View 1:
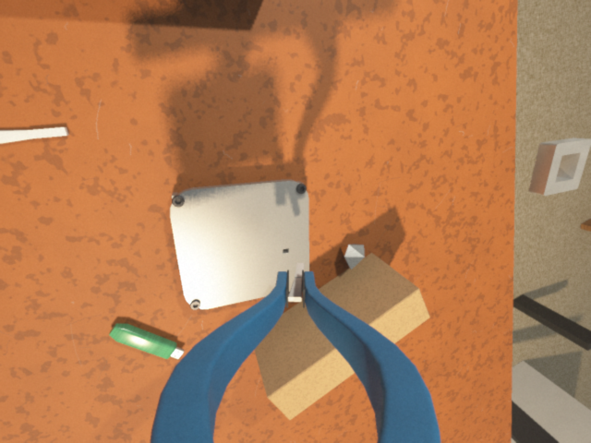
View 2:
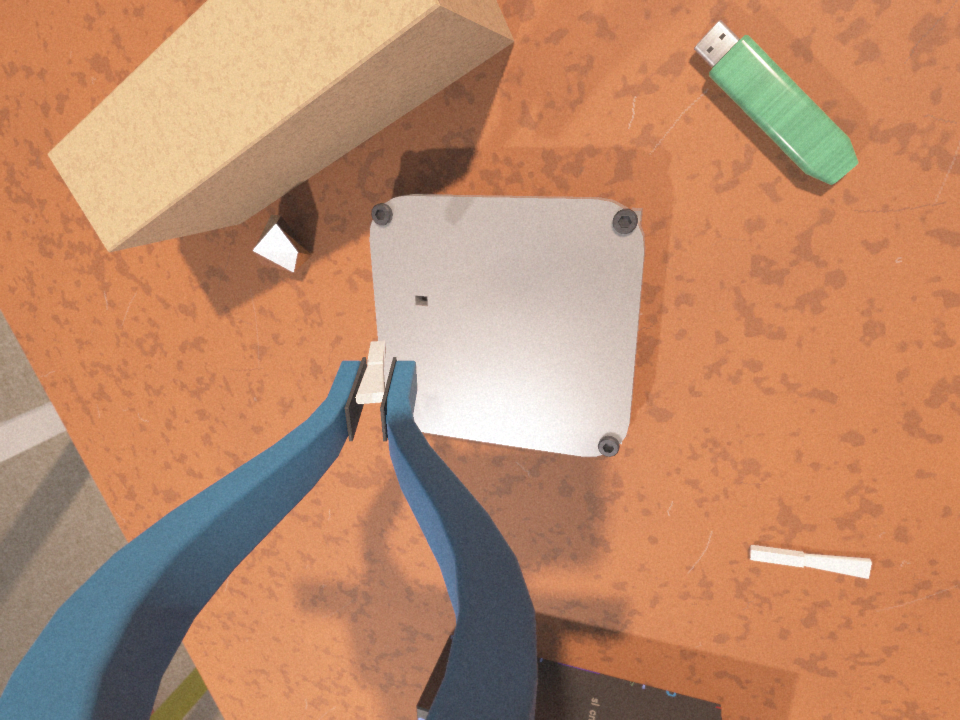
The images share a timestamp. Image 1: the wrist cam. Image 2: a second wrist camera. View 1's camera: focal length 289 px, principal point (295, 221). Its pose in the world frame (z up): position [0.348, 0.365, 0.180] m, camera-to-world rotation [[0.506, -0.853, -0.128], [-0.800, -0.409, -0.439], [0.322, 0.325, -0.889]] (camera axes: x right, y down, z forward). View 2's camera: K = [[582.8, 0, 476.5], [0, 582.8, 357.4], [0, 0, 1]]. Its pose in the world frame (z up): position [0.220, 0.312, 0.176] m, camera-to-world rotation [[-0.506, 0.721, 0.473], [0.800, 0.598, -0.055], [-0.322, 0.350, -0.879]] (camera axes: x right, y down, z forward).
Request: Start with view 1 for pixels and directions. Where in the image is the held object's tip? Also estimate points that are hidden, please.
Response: (300, 265)

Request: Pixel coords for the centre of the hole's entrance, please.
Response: (285, 251)

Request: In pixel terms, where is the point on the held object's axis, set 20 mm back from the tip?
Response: (297, 284)

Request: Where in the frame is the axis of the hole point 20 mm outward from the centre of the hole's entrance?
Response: (295, 264)

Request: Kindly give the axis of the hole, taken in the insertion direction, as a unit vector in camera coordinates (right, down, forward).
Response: [-0.32, -0.32, 0.89]

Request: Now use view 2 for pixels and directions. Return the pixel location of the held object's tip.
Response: (378, 345)

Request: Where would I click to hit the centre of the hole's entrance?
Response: (421, 300)

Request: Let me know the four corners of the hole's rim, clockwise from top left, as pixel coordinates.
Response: (415, 295), (427, 296), (427, 305), (415, 304)

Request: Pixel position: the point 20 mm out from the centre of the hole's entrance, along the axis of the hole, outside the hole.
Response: (393, 319)

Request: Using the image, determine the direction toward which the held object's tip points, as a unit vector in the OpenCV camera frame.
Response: [-0.10, -0.37, 0.92]

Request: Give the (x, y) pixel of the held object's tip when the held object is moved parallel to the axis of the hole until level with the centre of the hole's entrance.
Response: (422, 315)

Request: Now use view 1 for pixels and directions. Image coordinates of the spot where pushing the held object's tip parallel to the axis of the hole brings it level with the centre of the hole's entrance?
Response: (285, 244)

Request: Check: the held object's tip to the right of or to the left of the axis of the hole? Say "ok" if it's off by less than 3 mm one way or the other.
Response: ok

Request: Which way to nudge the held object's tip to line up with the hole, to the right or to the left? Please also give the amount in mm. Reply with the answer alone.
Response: 0 mm

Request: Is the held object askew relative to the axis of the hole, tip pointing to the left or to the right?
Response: right

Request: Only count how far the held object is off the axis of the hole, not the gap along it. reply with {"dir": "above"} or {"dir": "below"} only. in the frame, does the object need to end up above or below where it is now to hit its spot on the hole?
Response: {"dir": "below"}
